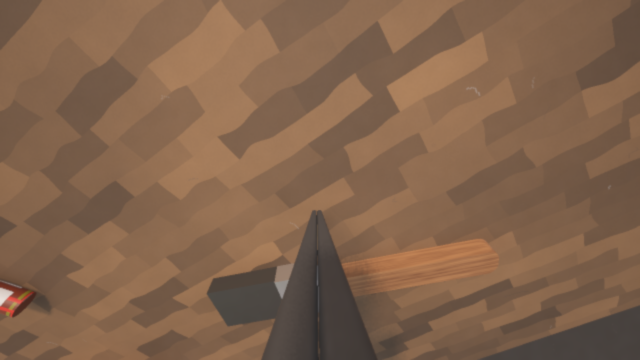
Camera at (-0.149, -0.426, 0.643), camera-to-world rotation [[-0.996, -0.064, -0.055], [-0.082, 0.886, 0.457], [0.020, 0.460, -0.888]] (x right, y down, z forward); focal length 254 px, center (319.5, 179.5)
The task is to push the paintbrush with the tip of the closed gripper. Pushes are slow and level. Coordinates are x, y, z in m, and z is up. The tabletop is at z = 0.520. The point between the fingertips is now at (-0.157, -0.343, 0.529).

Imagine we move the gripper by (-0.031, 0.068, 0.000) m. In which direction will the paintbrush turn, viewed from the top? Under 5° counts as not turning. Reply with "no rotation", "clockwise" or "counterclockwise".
clockwise

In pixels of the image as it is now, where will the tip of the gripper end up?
(354, 302)

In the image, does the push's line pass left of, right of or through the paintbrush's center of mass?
Right of it
